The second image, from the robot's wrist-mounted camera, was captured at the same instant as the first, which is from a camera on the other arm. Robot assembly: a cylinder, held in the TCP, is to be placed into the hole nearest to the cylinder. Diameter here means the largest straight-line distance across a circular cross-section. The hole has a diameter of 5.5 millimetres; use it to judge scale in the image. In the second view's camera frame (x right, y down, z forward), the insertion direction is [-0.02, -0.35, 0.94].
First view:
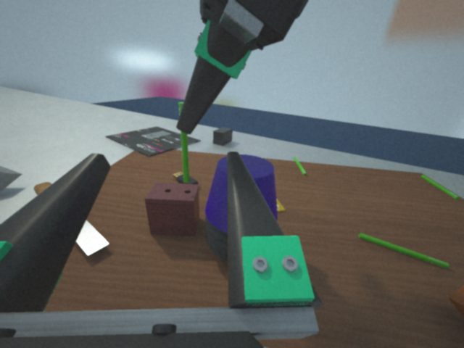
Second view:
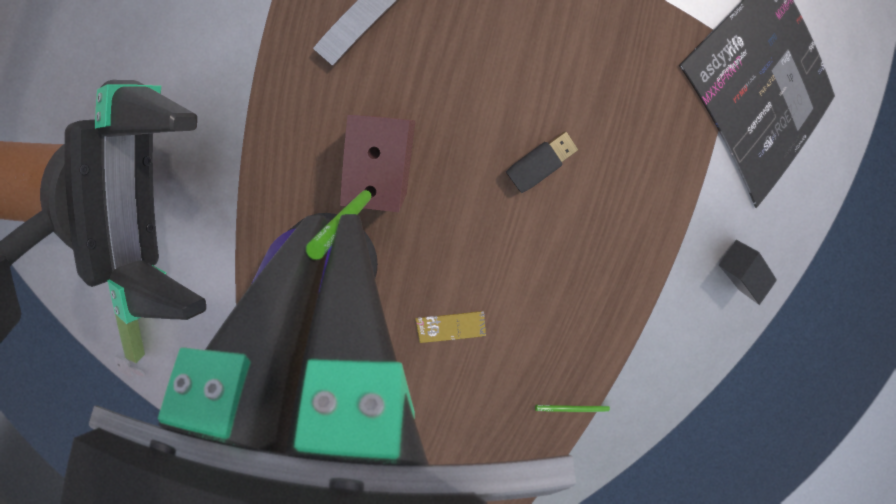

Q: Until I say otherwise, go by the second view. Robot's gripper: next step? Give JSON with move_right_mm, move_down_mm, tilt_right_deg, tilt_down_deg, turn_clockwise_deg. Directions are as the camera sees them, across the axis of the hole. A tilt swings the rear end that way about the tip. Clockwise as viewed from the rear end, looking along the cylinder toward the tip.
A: {"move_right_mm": 0.0, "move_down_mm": 0.2, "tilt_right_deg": 0, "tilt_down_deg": 0, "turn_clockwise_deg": 0}

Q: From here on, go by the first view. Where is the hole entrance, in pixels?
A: (187, 191)

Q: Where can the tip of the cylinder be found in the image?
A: (186, 181)

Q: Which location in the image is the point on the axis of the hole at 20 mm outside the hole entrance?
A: (186, 171)

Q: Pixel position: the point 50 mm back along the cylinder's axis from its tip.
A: (183, 122)

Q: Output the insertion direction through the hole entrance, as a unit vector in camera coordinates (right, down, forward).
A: [-0.06, 0.89, 0.45]

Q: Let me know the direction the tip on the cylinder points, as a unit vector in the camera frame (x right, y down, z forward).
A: [-0.05, 0.89, 0.45]

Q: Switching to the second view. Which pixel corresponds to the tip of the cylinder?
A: (365, 196)

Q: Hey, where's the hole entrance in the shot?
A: (370, 191)

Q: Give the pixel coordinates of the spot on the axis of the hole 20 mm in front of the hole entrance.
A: (360, 201)

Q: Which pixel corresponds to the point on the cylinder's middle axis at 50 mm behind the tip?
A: (330, 232)

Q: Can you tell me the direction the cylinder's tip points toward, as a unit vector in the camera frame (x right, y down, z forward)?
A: [-0.02, -0.35, 0.94]

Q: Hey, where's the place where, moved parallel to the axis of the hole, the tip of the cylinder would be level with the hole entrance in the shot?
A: (370, 191)

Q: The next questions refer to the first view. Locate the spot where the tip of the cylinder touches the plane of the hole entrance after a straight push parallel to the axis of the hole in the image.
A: (187, 191)
